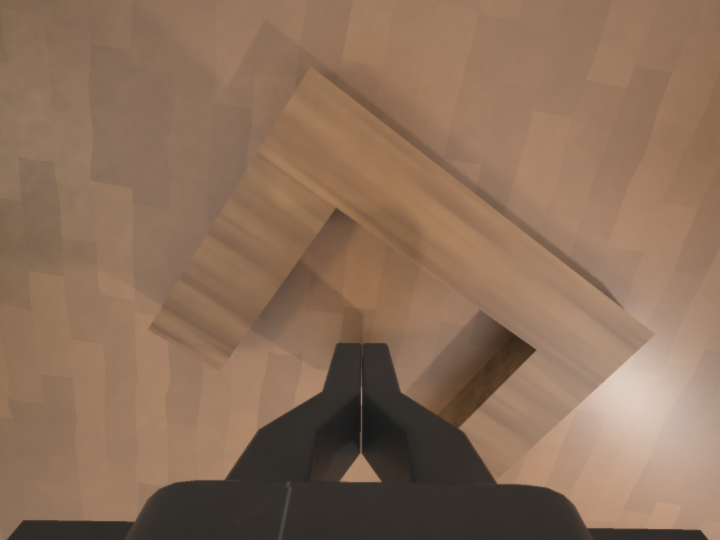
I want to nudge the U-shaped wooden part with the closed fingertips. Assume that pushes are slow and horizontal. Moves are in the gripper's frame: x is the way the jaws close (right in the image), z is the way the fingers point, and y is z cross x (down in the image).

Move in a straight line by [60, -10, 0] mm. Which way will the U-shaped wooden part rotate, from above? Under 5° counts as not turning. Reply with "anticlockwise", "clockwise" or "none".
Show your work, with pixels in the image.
The push goes from [361, 372] to [574, 346].
In the image, it goes mostly right.
The center of mass is at [417, 299].
The push's line passes below the center of mass.
Pushing right, below the center of mass, turns it counterclockwise.
Answer: anticlockwise

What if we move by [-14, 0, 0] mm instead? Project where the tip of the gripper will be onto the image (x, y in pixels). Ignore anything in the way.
[313, 372]

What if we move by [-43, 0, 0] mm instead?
[214, 371]
